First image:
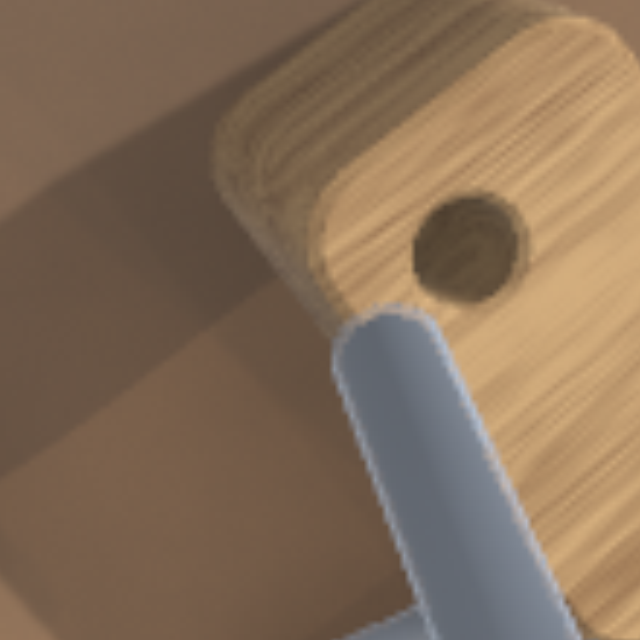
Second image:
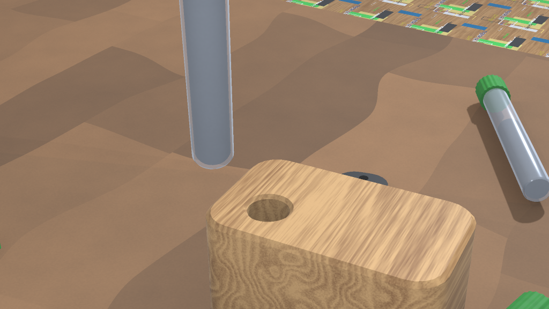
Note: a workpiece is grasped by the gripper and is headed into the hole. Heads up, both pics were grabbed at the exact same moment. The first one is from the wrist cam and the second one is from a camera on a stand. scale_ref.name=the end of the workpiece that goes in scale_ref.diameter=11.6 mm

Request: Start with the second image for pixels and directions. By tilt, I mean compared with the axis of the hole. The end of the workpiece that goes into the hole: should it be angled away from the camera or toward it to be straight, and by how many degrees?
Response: Toward the camera, 15°

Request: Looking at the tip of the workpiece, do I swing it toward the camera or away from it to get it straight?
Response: Toward

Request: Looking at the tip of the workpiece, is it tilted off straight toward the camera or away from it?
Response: Away

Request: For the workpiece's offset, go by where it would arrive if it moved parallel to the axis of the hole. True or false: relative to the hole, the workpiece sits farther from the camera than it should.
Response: False

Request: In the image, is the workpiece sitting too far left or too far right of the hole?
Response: Left

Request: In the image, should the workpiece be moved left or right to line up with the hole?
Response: Right

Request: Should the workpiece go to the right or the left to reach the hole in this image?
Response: The right
